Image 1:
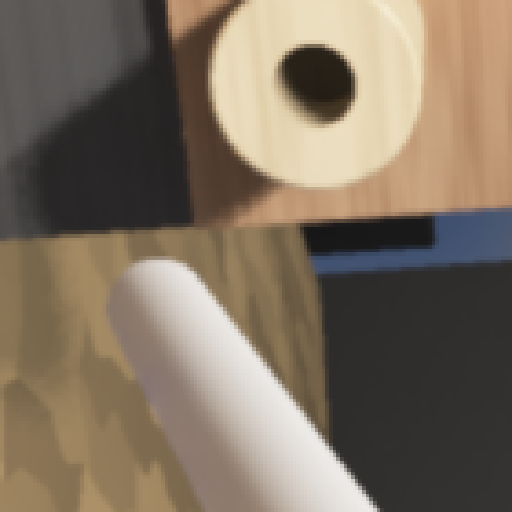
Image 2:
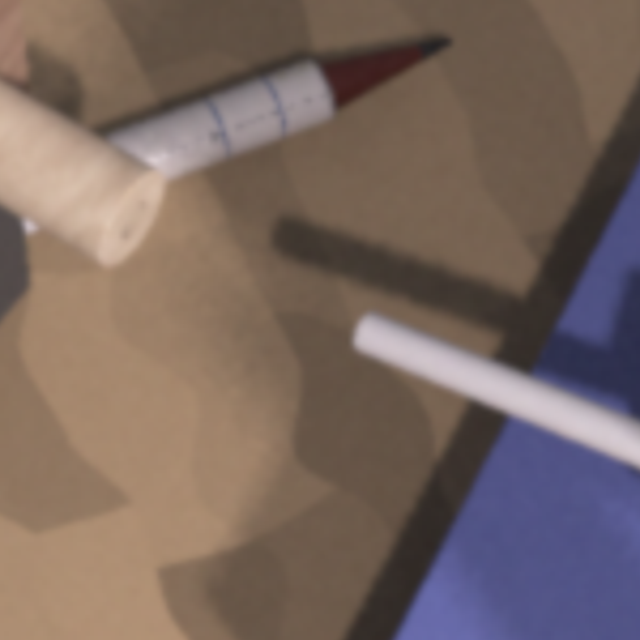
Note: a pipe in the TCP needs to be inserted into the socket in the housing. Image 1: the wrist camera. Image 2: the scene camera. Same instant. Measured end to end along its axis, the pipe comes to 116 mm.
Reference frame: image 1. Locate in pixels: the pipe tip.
(157, 308)
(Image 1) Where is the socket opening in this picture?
(314, 86)
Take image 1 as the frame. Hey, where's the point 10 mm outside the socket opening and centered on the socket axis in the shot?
(307, 103)
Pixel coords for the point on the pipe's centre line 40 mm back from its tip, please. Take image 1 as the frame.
(268, 483)
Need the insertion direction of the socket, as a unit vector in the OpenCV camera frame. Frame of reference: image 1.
[-0.05, -0.33, 0.94]
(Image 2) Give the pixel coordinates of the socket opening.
(133, 219)
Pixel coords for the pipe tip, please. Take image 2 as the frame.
(366, 331)
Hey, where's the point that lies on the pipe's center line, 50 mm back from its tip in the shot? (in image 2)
(620, 436)
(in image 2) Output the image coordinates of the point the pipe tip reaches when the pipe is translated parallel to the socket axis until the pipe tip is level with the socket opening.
(164, 213)
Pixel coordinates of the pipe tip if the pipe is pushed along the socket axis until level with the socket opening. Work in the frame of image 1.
(222, 191)
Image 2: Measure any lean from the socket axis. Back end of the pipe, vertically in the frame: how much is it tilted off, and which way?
7°, up
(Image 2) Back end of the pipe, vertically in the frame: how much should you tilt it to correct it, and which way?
7°, down
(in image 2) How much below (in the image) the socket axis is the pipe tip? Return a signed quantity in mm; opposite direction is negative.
-3.7
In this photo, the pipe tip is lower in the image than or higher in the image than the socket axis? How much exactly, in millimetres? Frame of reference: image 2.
Higher, 3.7 mm
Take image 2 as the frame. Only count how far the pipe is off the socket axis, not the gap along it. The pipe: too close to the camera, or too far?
Too far
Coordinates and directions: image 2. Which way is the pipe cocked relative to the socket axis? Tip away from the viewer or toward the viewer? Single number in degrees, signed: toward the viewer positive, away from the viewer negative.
-14
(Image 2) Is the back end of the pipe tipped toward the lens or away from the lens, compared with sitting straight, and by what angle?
Toward the lens, 14°
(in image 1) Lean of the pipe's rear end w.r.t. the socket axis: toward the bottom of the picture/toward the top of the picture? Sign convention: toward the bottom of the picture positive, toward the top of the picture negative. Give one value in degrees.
-1
